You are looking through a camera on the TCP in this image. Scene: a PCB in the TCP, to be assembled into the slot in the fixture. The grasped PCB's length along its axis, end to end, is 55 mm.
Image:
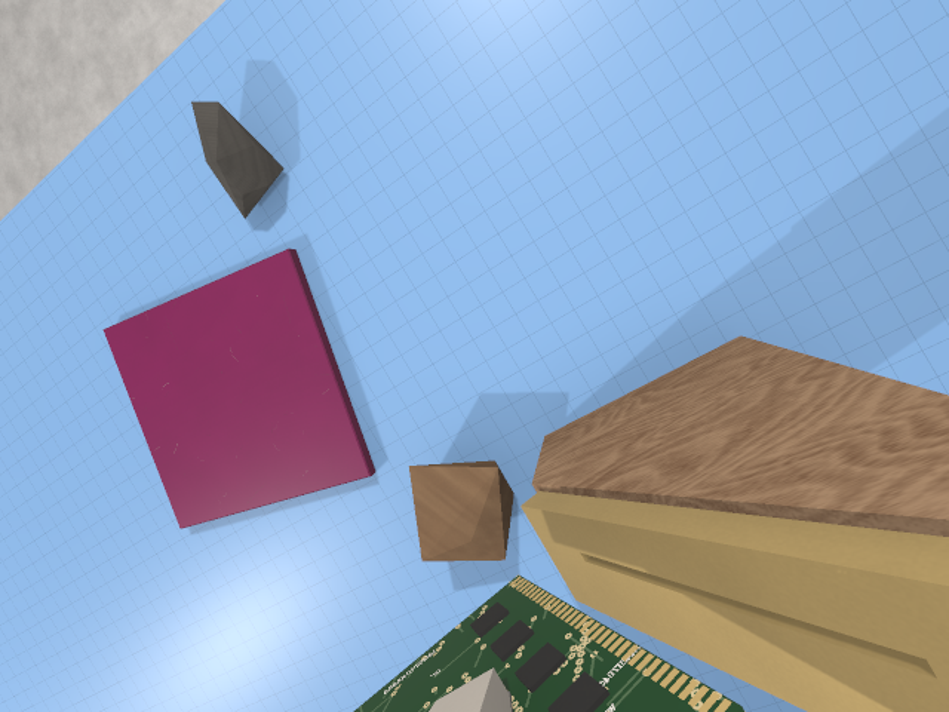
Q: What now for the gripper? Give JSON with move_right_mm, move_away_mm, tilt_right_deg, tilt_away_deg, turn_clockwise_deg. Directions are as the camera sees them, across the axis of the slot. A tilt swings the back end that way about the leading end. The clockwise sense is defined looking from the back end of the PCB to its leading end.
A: {"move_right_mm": 8.7, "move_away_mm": -11.8, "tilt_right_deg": 1, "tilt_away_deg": -2, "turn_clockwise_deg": 0}
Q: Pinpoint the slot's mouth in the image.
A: [691, 592]
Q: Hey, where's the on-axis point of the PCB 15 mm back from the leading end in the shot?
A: [539, 672]
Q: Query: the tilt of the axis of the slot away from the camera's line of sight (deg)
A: 63.6°
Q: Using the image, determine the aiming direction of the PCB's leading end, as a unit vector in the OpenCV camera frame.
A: [0.80, -0.47, 0.37]
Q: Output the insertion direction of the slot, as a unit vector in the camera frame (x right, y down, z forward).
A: [0.79, -0.46, 0.41]
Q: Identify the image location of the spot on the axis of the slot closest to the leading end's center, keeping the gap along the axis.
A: [642, 646]
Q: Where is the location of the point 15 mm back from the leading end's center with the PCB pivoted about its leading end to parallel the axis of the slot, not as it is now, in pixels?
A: [540, 673]
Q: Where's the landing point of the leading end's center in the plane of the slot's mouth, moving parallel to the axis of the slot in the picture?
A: [639, 574]
